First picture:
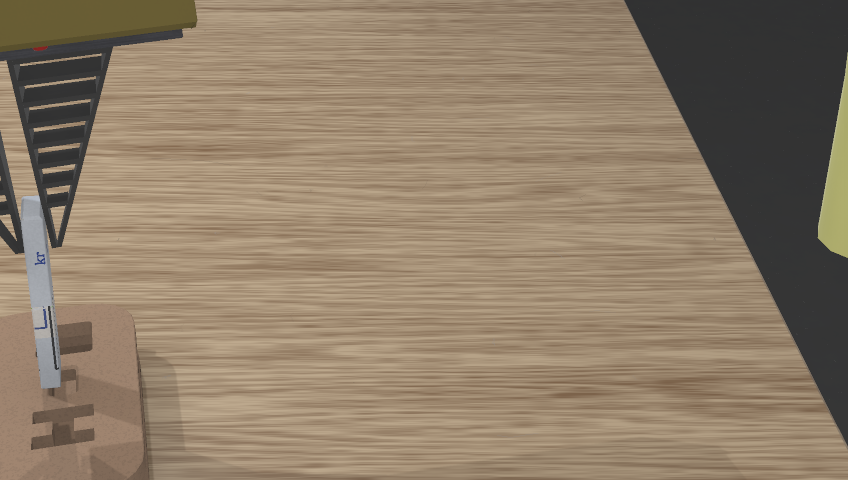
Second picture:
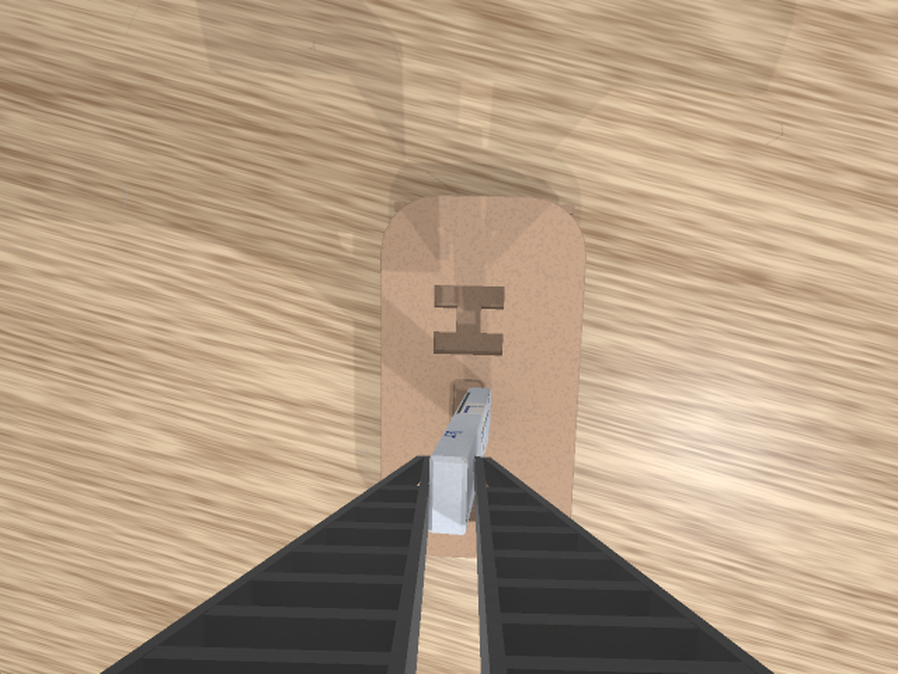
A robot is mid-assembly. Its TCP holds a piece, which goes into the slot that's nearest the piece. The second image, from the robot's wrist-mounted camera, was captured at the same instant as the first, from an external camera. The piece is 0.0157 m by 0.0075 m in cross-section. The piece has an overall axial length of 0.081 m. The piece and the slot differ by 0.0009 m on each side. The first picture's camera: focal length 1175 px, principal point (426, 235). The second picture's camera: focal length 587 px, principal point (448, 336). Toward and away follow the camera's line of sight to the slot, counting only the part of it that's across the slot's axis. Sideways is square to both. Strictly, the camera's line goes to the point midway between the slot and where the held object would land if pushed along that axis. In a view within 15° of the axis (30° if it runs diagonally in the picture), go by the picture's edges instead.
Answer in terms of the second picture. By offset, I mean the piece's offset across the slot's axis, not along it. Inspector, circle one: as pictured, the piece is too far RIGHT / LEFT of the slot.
Right

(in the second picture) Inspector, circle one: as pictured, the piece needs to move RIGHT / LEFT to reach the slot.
Left

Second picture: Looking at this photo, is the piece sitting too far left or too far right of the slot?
It's sitting too far right.

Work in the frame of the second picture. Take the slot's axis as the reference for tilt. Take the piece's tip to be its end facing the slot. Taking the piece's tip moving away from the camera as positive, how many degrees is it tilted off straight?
5°

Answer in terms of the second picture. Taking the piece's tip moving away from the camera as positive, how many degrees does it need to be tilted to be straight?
-5°

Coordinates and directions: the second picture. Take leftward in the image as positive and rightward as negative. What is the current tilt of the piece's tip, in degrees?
-4°
